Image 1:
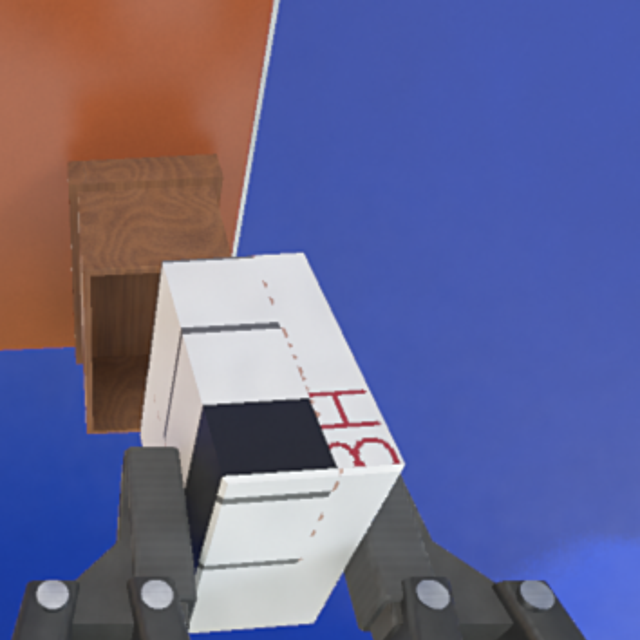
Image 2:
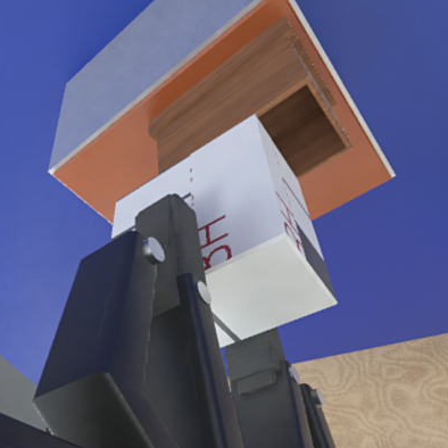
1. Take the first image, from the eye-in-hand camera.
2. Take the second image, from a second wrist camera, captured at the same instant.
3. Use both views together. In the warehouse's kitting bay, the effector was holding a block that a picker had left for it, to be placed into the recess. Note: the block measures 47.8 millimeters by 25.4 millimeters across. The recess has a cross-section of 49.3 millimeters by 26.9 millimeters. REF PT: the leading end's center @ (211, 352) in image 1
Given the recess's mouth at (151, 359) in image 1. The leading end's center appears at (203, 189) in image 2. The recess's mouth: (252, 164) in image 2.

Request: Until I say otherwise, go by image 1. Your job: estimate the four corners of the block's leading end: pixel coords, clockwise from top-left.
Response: (165, 261), (297, 254), (248, 423), (143, 430)
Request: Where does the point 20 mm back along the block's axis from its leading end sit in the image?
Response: (234, 427)
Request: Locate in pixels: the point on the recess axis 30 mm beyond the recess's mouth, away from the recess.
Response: (165, 466)
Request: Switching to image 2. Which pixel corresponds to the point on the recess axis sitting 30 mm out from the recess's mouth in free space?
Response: (271, 229)
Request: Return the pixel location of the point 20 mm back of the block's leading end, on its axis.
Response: (206, 232)
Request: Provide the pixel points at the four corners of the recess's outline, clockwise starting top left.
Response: (165, 180), (306, 83), (346, 147), (211, 226)
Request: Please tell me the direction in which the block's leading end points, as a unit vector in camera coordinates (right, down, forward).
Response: [0.07, -0.71, 0.70]
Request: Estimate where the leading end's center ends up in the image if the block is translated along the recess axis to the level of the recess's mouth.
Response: (199, 166)
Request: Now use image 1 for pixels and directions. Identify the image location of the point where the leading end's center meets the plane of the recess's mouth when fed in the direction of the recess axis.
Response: (203, 313)
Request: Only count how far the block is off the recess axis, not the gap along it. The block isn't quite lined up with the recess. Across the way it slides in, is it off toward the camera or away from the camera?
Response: toward
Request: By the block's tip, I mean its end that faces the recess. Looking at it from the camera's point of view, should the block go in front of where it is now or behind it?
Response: behind
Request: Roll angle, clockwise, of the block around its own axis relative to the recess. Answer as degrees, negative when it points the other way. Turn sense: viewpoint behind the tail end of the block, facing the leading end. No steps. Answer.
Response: 2
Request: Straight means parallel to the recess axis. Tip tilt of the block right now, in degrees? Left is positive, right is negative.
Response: +4°
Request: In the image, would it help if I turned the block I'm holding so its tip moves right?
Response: Yes
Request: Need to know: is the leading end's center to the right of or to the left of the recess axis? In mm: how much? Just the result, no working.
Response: 12.7 mm right
